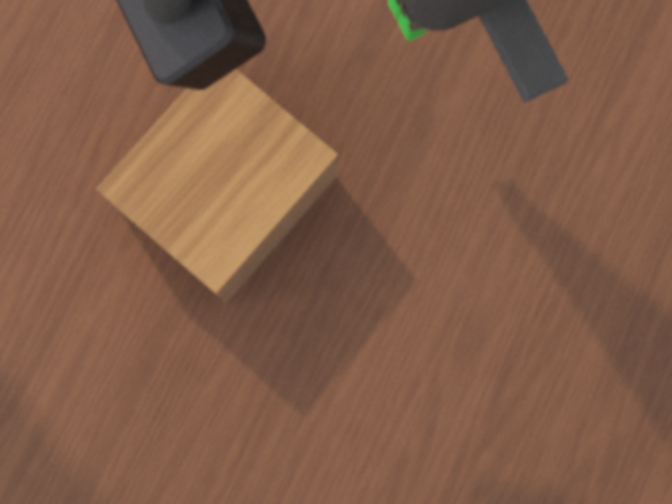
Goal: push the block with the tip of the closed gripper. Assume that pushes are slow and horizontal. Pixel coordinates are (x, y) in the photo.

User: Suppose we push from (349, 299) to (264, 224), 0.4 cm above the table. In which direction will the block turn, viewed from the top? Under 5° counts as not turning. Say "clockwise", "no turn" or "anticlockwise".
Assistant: no turn
